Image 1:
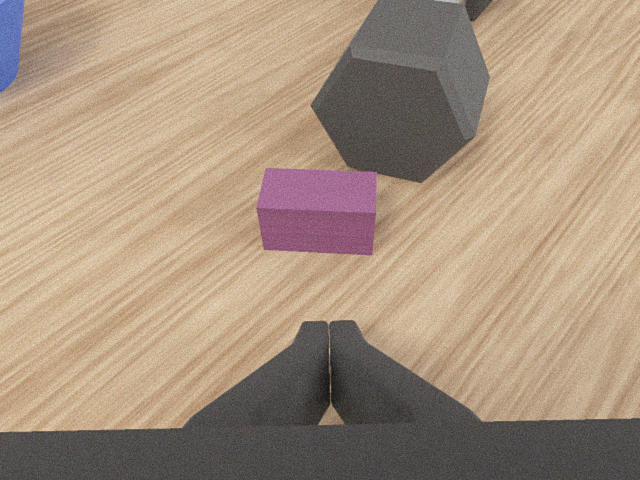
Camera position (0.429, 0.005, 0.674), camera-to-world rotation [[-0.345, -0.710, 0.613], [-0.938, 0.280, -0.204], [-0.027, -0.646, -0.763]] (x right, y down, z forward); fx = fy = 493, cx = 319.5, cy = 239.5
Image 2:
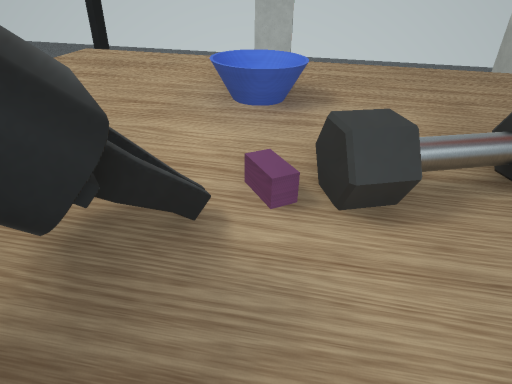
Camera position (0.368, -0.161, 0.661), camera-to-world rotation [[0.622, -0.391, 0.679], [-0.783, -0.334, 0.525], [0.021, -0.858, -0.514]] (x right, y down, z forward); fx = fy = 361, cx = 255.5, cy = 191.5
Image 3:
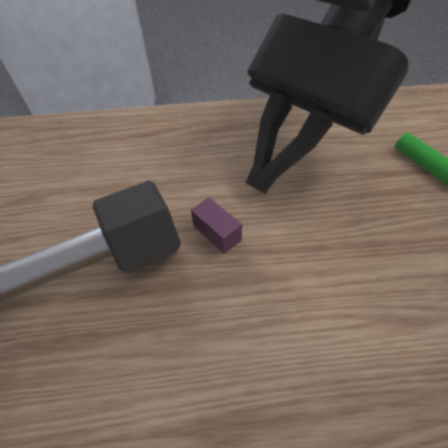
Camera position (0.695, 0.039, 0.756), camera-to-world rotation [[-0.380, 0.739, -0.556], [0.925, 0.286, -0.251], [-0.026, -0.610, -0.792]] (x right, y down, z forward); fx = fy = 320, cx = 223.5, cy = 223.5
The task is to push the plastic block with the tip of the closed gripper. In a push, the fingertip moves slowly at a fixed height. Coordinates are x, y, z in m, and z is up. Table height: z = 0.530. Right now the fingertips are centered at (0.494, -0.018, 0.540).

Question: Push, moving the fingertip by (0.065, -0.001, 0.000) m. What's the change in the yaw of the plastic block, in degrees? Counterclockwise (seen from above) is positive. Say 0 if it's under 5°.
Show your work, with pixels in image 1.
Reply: The push goes from (329, 351) to (270, 204).
In image 1, it goes mostly up.
The center of mass is at (319, 211).
The push's line passes left of the center of mass.
Pushing up, left of the center of mass, turns it clockwise.
Answer: -43
